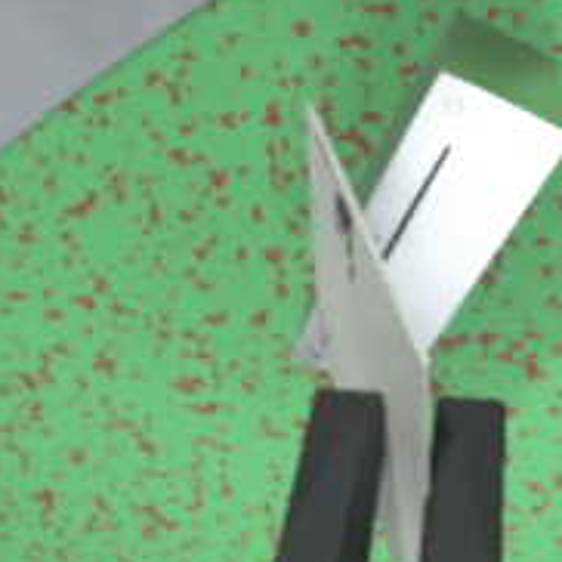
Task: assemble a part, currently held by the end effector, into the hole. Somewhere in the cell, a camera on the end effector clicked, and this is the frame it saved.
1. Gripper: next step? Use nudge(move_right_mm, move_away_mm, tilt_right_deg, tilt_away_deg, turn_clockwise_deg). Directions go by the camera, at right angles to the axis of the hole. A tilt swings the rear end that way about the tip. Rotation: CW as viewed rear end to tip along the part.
nudge(16.8, 4.9, -18, 9, 25)
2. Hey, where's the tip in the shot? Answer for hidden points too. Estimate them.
(314, 226)
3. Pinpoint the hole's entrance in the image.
(391, 244)
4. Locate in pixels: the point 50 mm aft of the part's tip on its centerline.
(365, 369)
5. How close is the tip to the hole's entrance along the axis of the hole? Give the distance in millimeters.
8.4 mm
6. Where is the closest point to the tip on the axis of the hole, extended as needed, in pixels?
(387, 266)
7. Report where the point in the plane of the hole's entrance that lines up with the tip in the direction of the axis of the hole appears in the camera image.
(321, 206)
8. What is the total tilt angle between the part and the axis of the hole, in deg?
20 deg
